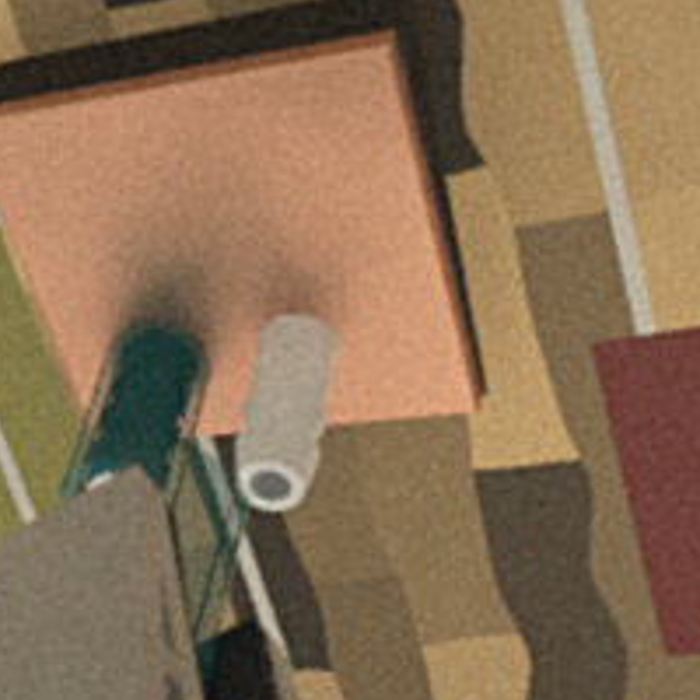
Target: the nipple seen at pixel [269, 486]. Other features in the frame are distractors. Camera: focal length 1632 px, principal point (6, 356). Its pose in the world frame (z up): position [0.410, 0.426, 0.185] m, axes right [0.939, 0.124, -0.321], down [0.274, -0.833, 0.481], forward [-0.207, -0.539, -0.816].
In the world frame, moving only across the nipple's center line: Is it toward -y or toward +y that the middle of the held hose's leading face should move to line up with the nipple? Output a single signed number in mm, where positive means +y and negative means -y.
-16
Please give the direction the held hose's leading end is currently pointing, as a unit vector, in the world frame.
[-0.05, 0.15, -0.99]
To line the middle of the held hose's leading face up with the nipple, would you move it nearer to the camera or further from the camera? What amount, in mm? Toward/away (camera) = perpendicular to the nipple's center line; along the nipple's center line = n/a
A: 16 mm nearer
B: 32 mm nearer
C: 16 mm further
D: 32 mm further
C
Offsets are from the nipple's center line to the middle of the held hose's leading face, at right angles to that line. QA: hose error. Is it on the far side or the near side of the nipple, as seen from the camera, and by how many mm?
Near side, 16 mm
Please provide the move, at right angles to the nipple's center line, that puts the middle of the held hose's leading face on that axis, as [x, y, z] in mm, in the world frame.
[8.8, -15.5, -3.5]
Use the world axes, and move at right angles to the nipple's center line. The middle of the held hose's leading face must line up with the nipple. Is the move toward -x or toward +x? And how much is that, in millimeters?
+x, 9 mm
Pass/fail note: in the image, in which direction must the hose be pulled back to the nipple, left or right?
Right
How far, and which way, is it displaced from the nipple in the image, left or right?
9 mm left
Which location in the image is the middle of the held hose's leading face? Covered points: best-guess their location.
(181, 494)
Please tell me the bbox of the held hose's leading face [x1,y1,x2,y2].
[114, 442, 249, 544]
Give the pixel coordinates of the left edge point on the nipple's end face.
(236, 478)
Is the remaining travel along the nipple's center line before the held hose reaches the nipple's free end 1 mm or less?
No
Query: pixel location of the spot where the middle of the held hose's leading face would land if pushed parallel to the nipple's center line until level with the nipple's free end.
(214, 365)
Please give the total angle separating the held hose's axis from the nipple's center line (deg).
2 degrees
